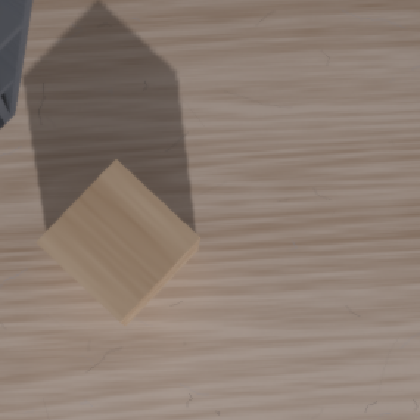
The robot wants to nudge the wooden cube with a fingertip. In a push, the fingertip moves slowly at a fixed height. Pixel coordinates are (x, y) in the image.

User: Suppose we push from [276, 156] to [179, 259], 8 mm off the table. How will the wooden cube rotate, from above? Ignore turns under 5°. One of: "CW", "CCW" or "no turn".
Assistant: CW
